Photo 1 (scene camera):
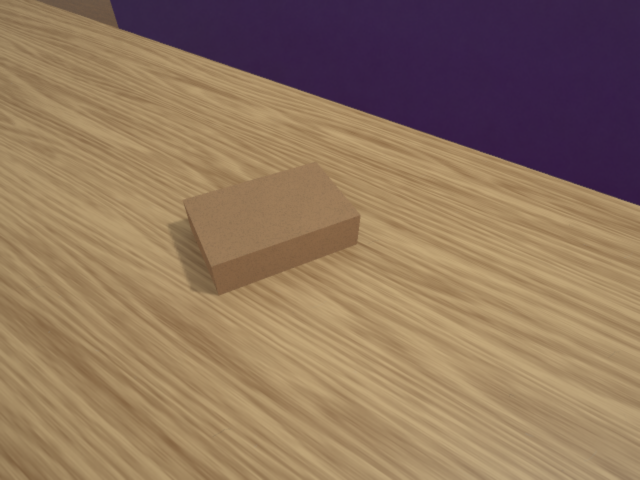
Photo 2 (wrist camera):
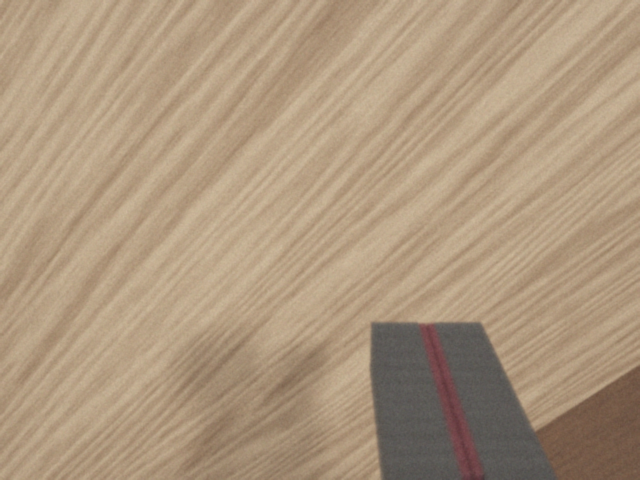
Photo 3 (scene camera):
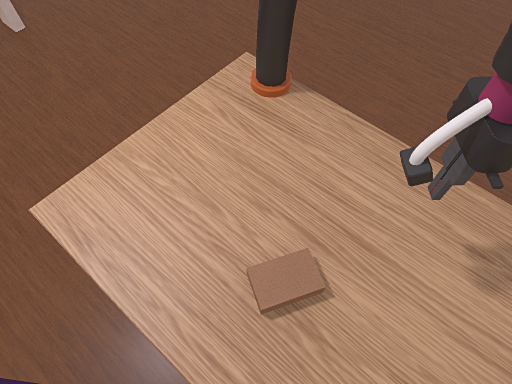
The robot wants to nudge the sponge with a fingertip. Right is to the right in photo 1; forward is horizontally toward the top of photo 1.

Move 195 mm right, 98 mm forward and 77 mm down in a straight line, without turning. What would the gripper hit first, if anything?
Nothing
